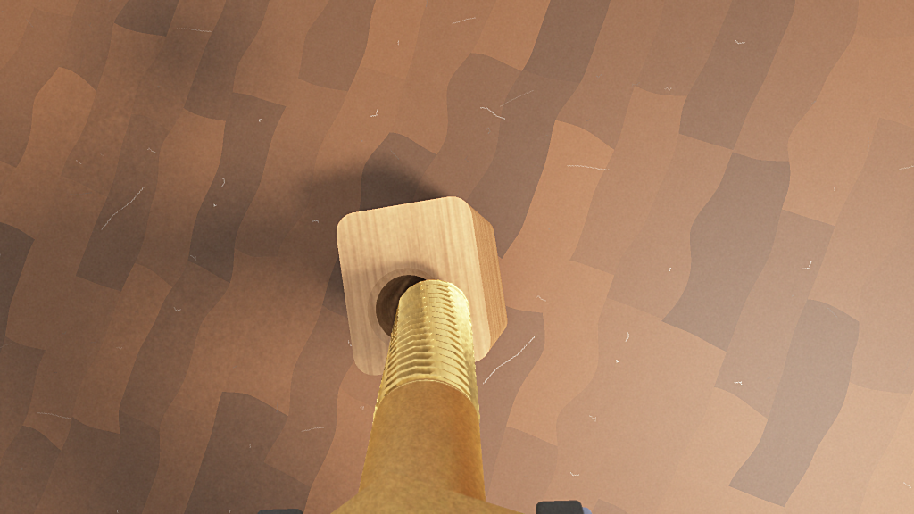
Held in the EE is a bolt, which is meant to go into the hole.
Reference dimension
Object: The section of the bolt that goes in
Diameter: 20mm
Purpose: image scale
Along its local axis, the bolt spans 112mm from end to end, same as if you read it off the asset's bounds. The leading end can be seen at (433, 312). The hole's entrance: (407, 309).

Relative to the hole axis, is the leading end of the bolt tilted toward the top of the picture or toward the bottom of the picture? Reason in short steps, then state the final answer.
Leading end at (433, 312)
50 mm back along its center line: (427, 407)
If it were straight, that would be at (388, 329)
The difference has a component of 79.4 px toward the bottom of the picture
At about 5.22 px/mm, that's 79.4 / 5.22 = 15.2 mm
Its rear end leans asin(15.2 / 50) = 18° that way, so its leading end points toward the top of the picture
Answer: Up

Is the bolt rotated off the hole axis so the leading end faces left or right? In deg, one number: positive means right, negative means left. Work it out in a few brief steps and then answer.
Leading end at (433, 312)
50 mm back along its center line: (427, 407)
If it were straight, that would be at (388, 329)
The difference has a component of 36.1 px right
At about 5.11 px/mm, that's 36.1 / 5.11 = 7.1 mm
Its rear end leans asin(7.1 / 50) = 8° that way, so its leading end points left
Answer: -8

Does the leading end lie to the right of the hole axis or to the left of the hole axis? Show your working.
Leading end at (433, 312), hole at (407, 309)
Gap along the axis ≈ 16.7 mm
Pushed straight in, it lands at (443, 309)
Its miss has a component of 35.9 px right
Scale that way ≈ 3.36 px/mm
Offset = 35.9 / 3.36 = 10.7 mm
Answer: Right
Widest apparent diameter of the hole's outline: 69 px
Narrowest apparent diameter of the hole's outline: 67 px
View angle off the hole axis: 13°
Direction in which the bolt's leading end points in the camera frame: [-0.01, -0.28, 0.96]
